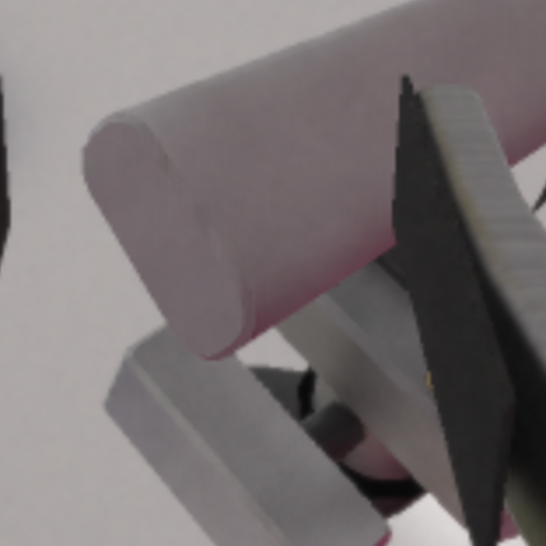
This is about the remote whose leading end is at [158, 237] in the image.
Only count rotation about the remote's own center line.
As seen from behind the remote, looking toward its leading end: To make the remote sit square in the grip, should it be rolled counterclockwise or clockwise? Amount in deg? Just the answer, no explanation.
Clockwise, 16°
